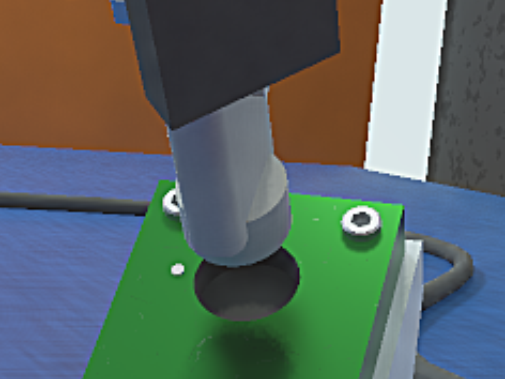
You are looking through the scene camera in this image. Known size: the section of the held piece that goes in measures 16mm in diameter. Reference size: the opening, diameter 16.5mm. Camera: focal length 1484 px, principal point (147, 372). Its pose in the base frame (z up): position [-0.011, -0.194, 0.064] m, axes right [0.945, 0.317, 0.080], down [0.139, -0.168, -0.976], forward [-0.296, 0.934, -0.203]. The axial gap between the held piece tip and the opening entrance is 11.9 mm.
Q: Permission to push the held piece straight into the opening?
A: Yes. It's lined up and straight, so guide it straight in.

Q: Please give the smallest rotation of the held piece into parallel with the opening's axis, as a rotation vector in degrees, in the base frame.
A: [0, 0, 0]

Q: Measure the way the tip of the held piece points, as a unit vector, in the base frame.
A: [0.00, 0.69, -0.73]
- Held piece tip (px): (237, 226)
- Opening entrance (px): (246, 279)
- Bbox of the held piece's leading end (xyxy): [187, 189, 289, 266]
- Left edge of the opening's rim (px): (193, 288)
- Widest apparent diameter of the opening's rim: 107 px
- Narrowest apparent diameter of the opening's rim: 81 px
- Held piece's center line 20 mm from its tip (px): (221, 128)
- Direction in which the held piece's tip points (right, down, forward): [0.16, 0.59, 0.79]
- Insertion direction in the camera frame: [0.16, 0.59, 0.79]
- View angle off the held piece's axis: 42.7 degrees
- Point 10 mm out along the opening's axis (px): (239, 235)
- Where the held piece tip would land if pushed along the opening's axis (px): (246, 279)
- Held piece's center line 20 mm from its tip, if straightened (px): (221, 128)
